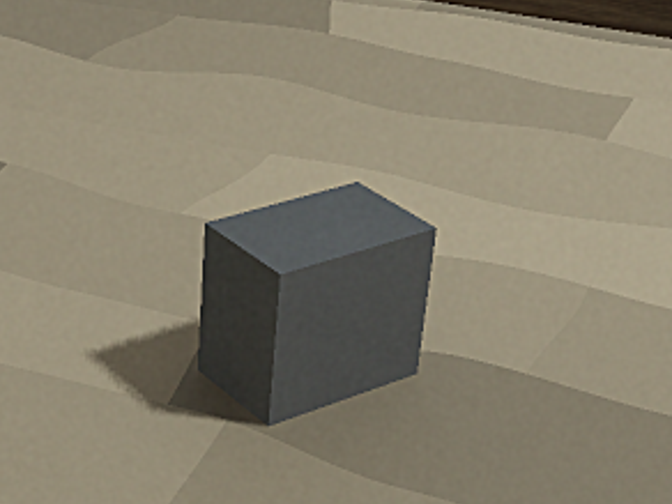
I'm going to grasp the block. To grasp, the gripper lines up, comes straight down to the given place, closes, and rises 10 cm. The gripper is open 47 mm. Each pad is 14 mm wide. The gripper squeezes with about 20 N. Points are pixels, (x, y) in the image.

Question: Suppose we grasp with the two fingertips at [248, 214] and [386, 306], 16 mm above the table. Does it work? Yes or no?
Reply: No
